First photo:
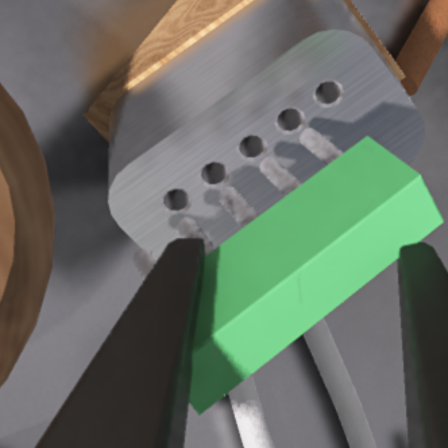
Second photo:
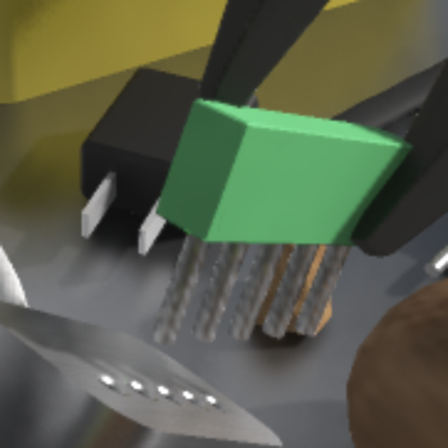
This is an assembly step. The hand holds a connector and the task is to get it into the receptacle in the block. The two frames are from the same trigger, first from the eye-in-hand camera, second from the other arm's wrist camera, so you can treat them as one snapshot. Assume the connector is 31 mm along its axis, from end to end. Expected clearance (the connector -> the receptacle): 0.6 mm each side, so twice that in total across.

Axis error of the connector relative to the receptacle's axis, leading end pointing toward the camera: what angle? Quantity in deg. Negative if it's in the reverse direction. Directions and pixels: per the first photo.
-2.0
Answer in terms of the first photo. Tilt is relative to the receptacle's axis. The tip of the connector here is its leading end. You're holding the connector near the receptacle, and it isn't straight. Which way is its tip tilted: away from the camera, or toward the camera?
away
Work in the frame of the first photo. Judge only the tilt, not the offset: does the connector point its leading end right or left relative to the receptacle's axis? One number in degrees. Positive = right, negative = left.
-15.7
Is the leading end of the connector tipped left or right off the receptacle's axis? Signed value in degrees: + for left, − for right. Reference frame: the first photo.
15.7
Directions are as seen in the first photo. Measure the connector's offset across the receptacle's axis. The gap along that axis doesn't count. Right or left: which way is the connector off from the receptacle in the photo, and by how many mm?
Left, 6 mm
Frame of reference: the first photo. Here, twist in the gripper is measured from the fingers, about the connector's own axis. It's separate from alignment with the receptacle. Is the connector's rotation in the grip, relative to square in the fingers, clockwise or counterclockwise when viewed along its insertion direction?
Counterclockwise
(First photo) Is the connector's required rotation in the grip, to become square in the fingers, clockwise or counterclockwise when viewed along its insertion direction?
Clockwise
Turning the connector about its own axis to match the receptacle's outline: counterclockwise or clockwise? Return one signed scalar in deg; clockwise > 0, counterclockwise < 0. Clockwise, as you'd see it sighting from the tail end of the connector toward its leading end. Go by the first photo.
-8.4
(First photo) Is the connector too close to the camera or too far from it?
Too far
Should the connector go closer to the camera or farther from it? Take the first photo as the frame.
Closer
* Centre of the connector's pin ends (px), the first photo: (227, 195)
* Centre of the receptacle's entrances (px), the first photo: (252, 147)
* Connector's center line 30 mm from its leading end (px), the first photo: (309, 288)
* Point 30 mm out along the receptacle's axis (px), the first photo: (279, 248)
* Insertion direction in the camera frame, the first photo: [-0.21, -0.36, 0.91]
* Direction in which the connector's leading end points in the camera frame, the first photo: [-0.46, -0.25, 0.85]
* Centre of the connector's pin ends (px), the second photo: (237, 335)
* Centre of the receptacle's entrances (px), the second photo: (168, 395)
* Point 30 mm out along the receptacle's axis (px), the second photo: (283, 210)
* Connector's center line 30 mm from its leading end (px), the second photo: (315, 134)
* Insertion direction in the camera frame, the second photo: [-0.50, 0.85, 0.16]
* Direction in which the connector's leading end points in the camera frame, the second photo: [-0.28, 0.90, 0.32]
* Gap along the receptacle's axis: 12 mm
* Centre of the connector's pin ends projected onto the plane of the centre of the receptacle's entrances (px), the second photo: (194, 404)
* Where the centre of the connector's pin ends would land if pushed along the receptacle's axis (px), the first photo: (220, 159)
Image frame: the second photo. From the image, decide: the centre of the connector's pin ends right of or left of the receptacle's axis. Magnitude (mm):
Right, 4 mm
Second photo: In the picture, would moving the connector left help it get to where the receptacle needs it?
Yes
